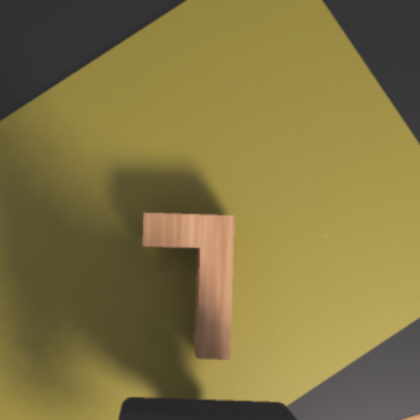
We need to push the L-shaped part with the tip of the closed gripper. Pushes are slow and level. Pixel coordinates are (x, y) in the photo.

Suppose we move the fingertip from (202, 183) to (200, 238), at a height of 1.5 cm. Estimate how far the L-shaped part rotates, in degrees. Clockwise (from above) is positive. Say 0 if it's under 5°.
0
